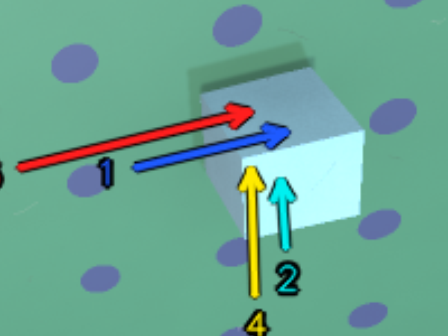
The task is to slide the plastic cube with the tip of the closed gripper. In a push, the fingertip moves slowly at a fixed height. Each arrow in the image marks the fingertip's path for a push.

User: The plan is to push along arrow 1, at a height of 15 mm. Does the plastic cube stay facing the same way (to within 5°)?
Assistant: No
